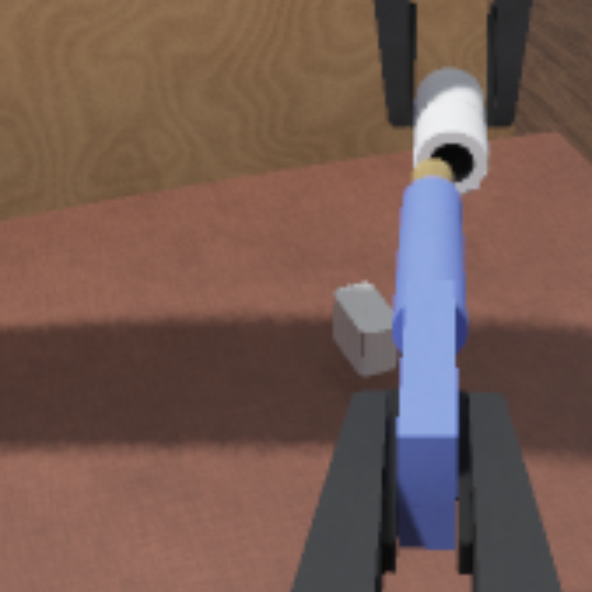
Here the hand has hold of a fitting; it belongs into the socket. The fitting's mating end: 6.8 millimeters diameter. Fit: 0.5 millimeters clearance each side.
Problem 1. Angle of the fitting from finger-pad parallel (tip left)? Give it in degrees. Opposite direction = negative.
0
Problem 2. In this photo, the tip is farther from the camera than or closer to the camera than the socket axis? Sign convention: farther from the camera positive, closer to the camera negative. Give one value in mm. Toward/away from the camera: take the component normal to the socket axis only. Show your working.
Tip at (432, 177), socket at (451, 163)
Gap along the axis ≈ 9.7 mm
Pushed straight in, it lands at (432, 151)
Its miss has a component of 11.6 px closer to the camera
Scale that way ≈ 5.28 px/mm
Offset = 11.6 / 5.28 = 2.2 mm
So: -2.2
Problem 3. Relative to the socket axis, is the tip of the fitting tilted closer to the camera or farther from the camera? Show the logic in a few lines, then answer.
Tip at (432, 177)
50 mm back along its center line: (430, 323)
If it were straight, that would be at (431, 358)
The difference has a component of 34.0 px closer to the camera
At about 6.68 px/mm, that's 34.0 / 6.68 = 5.1 mm
Its rear end leans asin(5.1 / 50) = 6° that way, so its tip points farther from the camera
So: farther
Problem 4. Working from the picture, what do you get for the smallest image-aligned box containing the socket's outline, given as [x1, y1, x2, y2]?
[429, 143, 474, 183]
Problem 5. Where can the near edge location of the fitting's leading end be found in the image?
(432, 157)
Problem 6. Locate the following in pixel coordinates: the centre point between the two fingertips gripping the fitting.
(428, 405)
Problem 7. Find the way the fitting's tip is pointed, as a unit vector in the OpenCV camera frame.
[0.01, -0.54, 0.84]
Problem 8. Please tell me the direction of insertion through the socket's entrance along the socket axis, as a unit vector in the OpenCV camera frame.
[0.01, -0.62, 0.79]
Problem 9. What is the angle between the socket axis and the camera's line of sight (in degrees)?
26
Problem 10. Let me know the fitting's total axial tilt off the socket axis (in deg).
6
